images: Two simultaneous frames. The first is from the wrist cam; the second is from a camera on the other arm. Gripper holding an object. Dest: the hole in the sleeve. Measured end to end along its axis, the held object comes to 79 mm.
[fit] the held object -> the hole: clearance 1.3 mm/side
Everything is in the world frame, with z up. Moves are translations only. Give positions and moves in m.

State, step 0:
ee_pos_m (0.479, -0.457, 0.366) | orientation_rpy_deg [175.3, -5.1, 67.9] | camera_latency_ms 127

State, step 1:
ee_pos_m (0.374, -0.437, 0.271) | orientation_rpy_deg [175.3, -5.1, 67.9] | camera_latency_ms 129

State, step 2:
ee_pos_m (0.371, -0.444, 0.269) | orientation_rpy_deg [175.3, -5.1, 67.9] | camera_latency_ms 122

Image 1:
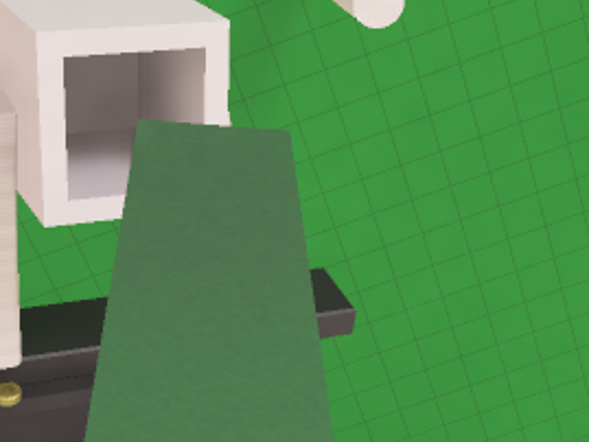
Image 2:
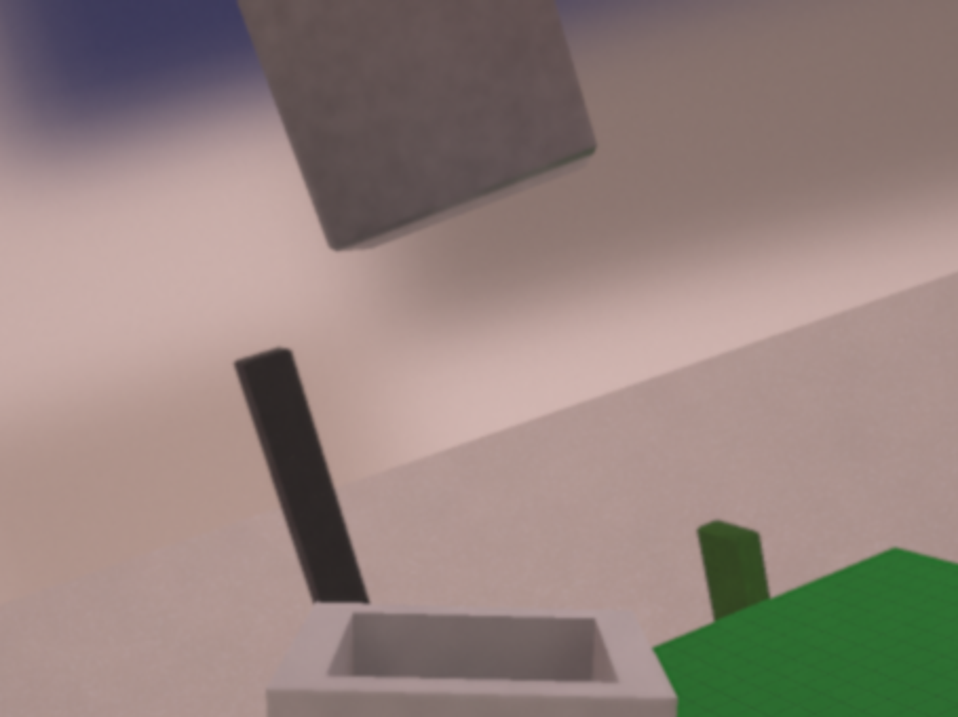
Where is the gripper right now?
(0.371, -0.444, 0.269)
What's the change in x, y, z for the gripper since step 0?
(-0.108, 0.013, -0.097)
